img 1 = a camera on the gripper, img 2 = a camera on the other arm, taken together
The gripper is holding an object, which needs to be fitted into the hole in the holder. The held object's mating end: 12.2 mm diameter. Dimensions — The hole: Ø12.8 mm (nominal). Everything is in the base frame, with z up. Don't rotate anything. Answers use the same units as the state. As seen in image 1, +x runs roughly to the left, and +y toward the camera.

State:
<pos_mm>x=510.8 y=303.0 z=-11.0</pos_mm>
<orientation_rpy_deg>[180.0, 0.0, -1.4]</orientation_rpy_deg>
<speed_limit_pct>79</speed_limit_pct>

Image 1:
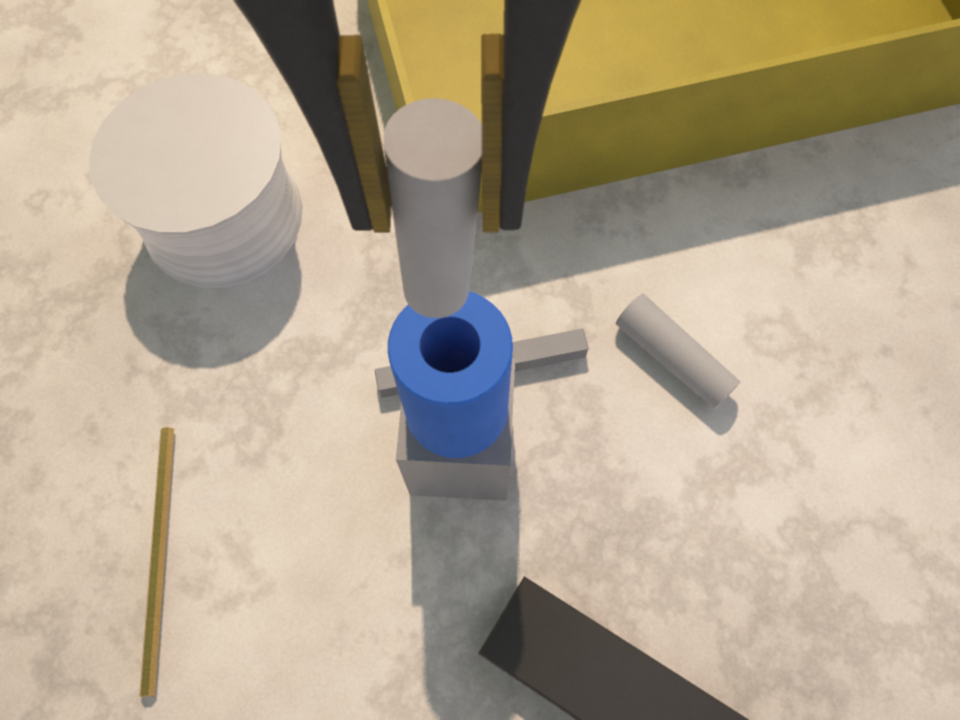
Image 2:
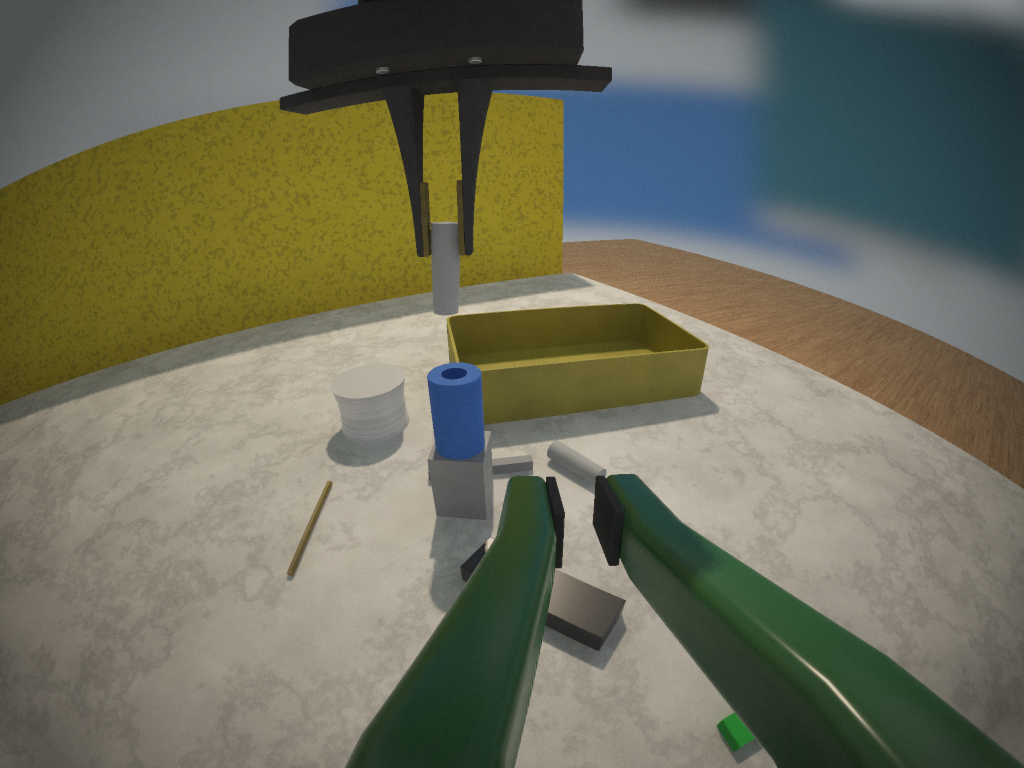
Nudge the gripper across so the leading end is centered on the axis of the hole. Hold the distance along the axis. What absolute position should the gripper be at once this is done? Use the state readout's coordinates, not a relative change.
x=509.7 y=299.8 z=-11.0
